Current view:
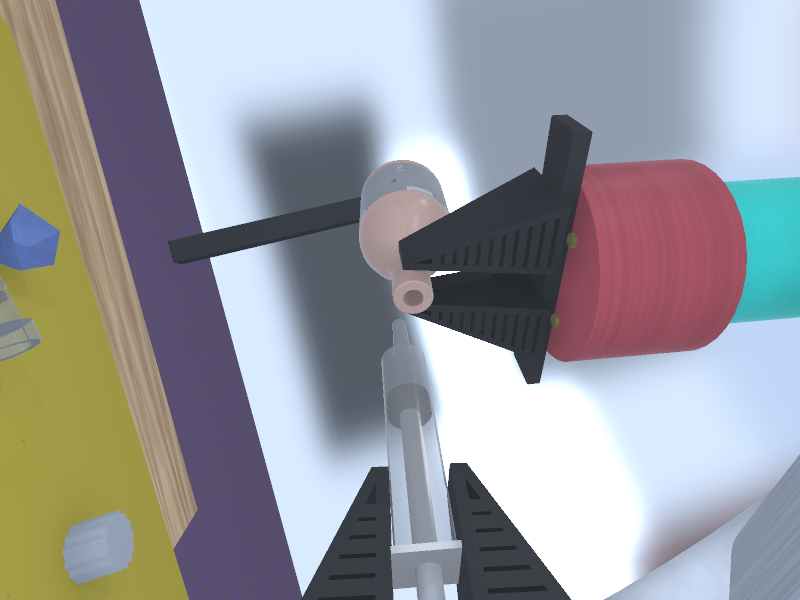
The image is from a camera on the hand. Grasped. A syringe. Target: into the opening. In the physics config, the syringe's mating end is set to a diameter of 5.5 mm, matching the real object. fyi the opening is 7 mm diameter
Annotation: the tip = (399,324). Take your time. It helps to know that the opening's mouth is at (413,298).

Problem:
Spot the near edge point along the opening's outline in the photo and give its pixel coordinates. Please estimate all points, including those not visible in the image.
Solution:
(412,289)
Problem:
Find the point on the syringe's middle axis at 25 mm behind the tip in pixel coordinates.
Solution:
(405,376)
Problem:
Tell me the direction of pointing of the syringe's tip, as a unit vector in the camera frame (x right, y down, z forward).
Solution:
[-0.07, -0.58, 0.81]
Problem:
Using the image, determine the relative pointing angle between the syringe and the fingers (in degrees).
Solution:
3°
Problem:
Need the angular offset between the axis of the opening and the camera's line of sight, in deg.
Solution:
35°
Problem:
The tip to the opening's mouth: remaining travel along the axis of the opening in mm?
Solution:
7.1 mm
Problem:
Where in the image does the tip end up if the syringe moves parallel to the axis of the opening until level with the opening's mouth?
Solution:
(398,311)
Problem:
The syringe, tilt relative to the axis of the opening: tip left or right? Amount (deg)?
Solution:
left, 2°
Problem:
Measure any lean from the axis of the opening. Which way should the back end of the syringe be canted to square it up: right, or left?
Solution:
It should be canted left.
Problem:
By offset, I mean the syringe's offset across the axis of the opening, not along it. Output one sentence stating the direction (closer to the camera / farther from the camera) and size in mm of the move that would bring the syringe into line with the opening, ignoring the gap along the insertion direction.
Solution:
Move it 5.1 mm closer to the camera.
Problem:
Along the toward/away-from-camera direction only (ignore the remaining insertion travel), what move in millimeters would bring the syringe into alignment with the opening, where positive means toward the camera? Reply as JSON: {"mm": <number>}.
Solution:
{"mm": 5.1}
